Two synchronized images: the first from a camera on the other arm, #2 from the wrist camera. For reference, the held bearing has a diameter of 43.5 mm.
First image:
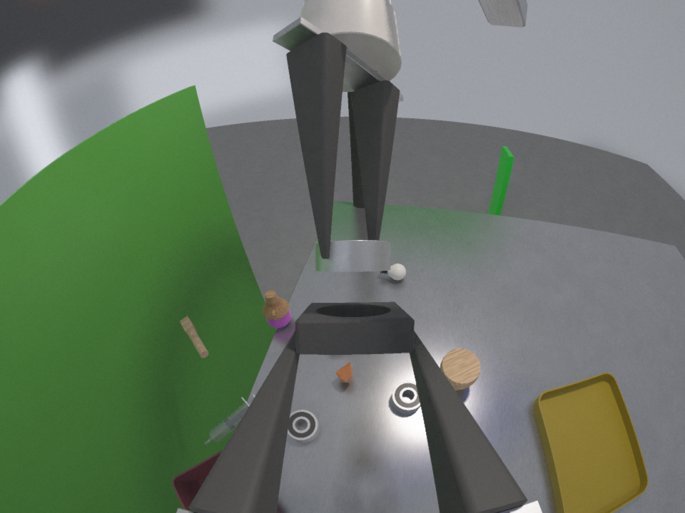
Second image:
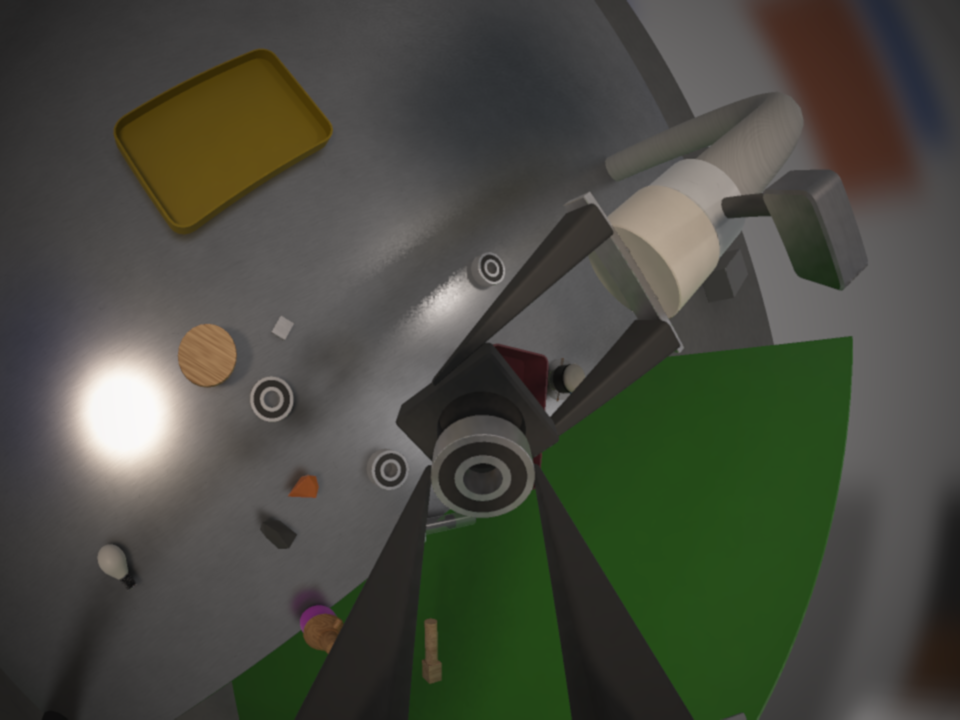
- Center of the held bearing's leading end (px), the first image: [353, 270]
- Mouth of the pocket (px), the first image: [353, 309]
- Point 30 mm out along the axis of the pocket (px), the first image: [352, 258]
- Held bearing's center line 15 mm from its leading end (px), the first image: [352, 244]
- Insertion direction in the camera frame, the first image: [0.01, 1.00, 0.01]
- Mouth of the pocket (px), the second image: [481, 431]
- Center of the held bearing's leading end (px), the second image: [482, 458]
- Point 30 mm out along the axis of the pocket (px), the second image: [482, 466]
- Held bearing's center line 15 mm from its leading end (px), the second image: [482, 477]
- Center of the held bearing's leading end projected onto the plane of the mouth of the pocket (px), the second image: [481, 431]
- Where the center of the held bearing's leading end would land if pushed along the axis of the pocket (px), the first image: [353, 309]
